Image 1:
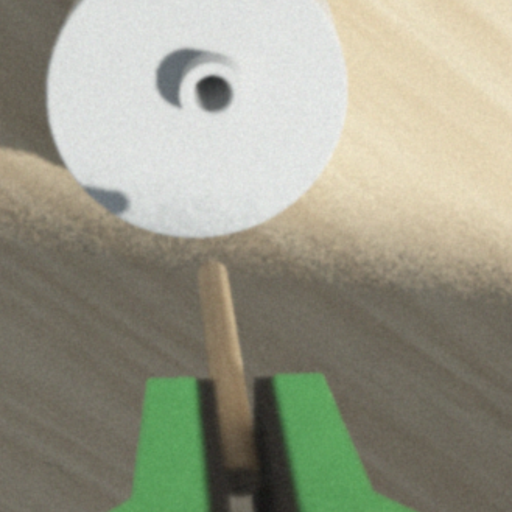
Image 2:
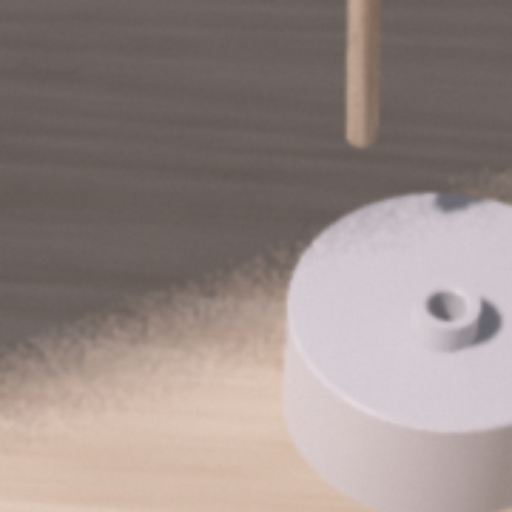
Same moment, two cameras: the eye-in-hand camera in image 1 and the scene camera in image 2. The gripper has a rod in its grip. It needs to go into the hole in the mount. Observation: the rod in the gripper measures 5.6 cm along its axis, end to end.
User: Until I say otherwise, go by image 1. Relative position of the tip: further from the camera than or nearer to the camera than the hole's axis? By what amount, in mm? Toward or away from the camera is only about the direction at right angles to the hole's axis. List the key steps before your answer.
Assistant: Image 1: tip at [212, 274], hole at [211, 94]
Image 2: tip at [362, 135], hole at [447, 304]
Let g be the gap along the axis, d the offset away from image 1's camera, and s the offset to the right in image 1
s ≈ 1.5 mm
In image 1 it looks 29.6 mm out along the axis: 0.33 g + 0.94 d - 0.01 s = 29.6
In image 2 it looks 25.0 mm out along the axis: 0.68 g + 0.55 d - 0.49 s = 25.0
Solving: g = 17.3 mm, d = 25.4 mm
Answer: 25.4 mm further
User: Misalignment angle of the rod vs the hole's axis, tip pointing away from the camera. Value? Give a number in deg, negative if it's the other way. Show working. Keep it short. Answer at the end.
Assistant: Tip at [212, 274]
50 mm back along its center line: [236, 454]
If it were straight, that would be at [204, 460]
The difference has a component of 7.0 px nearer to the camera
At about 6.06 px/mm, that's 7.0 / 6.06 = 1.2 mm
Its rear end leans asin(1.2 / 50) = 1° that way, so its tip points further from the camera
Answer: 1
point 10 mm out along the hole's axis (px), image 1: [210, 115]
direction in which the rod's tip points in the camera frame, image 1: [0.03, -0.52, 0.85]
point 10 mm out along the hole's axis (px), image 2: [454, 261]
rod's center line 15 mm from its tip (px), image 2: [363, 66]
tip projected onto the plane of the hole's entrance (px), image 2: [355, 211]
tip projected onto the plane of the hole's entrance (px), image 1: [213, 228]
